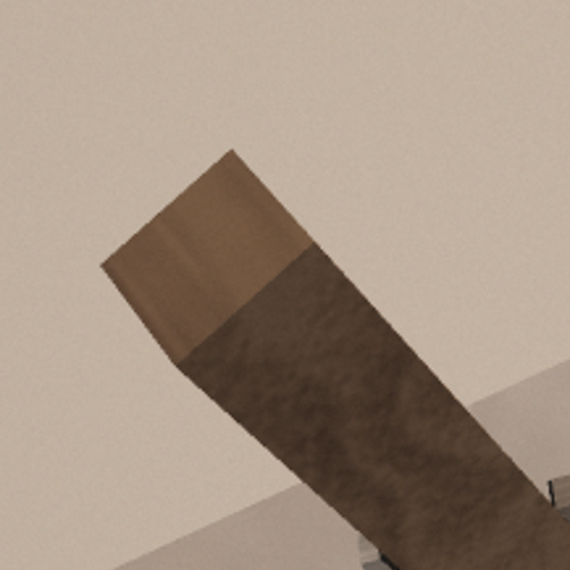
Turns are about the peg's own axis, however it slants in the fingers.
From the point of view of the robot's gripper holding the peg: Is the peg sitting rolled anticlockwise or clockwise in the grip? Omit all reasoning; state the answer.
Clockwise
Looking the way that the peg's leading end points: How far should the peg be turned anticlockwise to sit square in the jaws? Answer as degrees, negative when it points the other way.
+31
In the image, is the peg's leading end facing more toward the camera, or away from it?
Toward
